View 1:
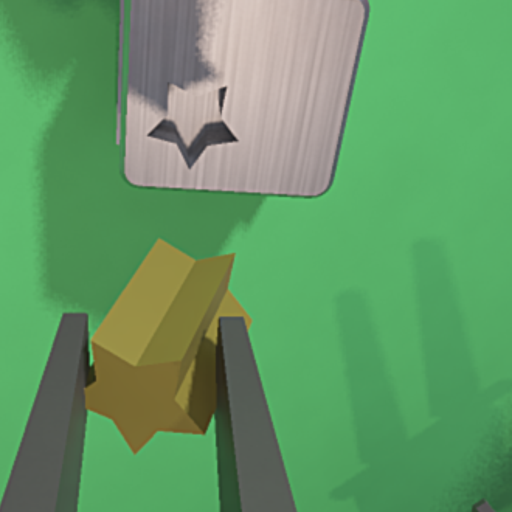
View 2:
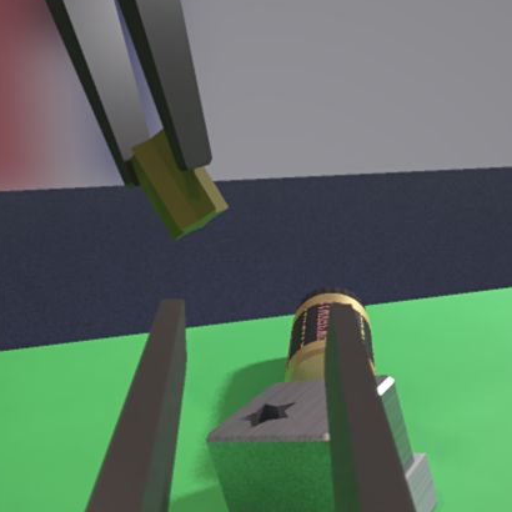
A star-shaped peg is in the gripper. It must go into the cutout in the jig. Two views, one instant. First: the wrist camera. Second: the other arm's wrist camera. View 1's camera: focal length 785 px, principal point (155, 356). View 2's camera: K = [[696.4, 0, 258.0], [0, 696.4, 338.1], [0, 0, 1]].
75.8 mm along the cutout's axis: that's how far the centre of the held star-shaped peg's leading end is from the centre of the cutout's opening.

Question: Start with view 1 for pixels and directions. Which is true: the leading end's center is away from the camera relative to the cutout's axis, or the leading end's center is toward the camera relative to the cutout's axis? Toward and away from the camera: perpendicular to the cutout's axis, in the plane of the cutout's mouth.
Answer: away
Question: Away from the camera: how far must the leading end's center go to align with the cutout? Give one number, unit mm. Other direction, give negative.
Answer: -2.2
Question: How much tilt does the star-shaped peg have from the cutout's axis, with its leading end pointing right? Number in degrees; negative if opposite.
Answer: 18
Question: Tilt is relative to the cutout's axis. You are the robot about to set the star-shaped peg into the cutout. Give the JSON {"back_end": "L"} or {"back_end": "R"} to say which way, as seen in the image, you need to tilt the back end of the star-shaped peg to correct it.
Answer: {"back_end": "R"}
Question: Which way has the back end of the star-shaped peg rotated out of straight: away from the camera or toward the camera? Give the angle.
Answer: Toward the camera, 2°
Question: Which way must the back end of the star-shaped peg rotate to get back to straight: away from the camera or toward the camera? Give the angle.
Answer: Away from the camera, 2°
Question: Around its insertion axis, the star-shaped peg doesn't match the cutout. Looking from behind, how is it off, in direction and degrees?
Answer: Counter-clockwise by 2°
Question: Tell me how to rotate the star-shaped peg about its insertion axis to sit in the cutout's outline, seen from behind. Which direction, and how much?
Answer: Clockwise, 2 degrees
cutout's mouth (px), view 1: (193, 123)
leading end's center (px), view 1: (194, 291)
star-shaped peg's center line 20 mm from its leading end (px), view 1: (160, 353)
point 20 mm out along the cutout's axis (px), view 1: (196, 155)
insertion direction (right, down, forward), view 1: [0.01, -0.62, 0.79]
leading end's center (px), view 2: (200, 222)
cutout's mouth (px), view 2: (267, 414)
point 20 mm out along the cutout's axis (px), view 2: (252, 365)
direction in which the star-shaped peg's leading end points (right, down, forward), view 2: [0.52, 0.85, 0.04]
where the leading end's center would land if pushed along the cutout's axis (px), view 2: (259, 417)
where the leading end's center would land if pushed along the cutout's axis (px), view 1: (186, 132)
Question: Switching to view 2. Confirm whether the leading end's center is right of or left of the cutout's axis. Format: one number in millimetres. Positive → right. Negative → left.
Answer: -3.0
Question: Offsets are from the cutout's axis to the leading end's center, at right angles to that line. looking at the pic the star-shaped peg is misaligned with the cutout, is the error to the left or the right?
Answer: to the left
